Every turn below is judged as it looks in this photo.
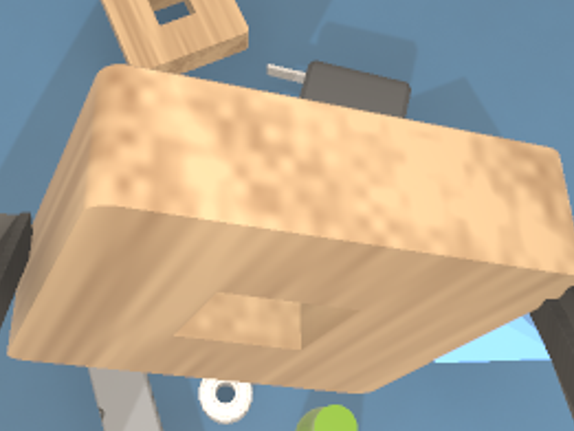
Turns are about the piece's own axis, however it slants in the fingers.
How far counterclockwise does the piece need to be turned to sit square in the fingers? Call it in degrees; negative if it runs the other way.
20
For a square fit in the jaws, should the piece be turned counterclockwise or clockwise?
Counterclockwise
